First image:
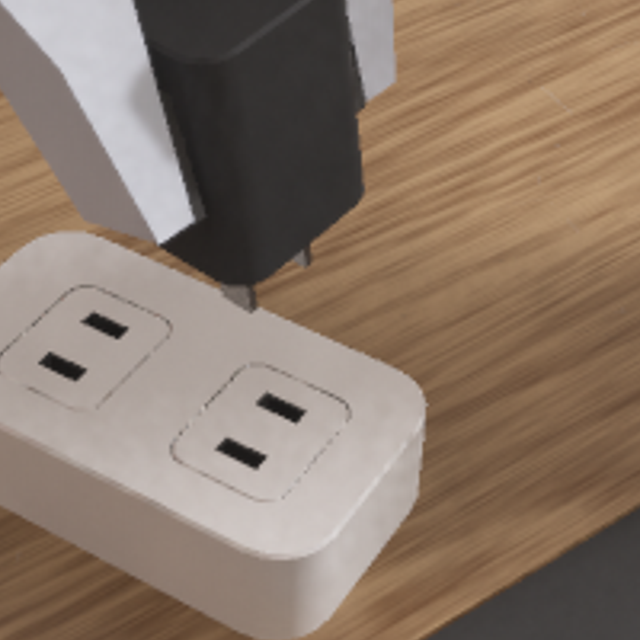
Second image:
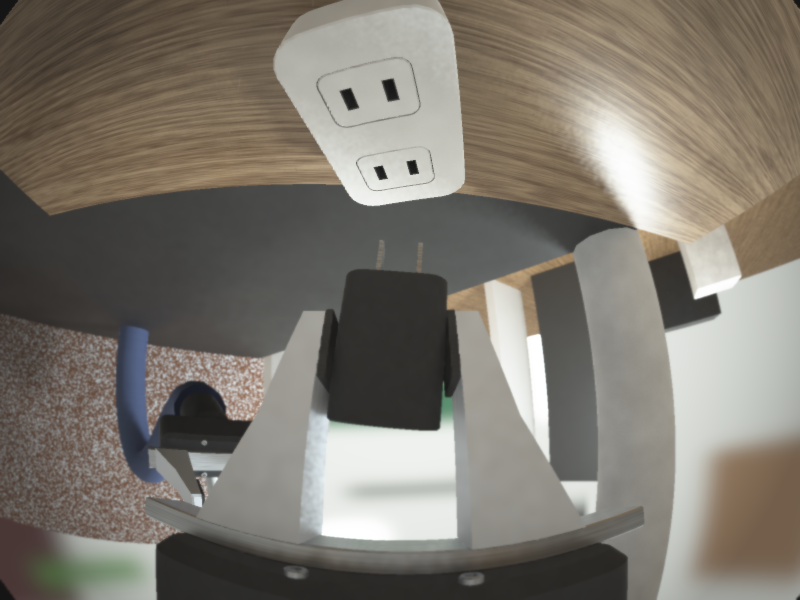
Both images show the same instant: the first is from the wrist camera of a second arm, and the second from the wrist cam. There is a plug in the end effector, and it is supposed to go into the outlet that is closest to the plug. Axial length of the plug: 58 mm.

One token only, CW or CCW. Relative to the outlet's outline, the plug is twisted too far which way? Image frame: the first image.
CW
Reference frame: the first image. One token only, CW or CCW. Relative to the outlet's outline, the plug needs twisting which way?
CCW
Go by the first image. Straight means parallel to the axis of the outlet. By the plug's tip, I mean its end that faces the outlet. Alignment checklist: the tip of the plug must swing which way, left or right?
left
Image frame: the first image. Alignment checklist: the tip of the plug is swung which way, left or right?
right
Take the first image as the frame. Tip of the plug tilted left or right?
Right
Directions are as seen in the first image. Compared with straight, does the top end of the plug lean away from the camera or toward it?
toward
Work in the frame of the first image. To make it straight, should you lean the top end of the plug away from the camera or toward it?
away
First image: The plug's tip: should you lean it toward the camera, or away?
toward
